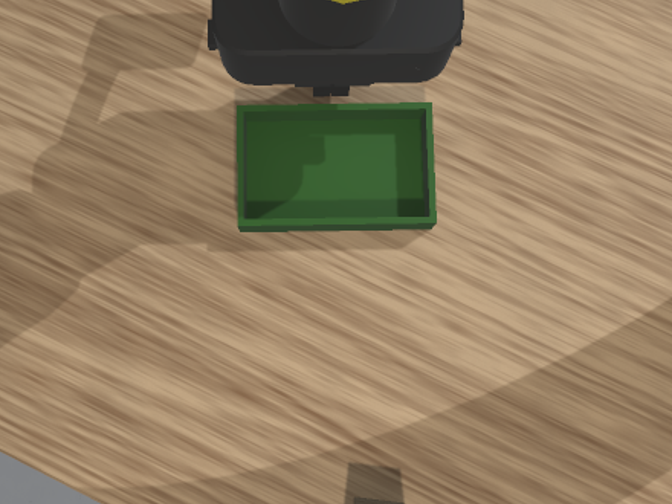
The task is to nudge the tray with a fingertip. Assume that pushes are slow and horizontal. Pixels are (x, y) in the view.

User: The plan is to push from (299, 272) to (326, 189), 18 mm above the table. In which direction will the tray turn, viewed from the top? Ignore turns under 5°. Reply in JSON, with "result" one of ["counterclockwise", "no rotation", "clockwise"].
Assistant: {"result": "no rotation"}
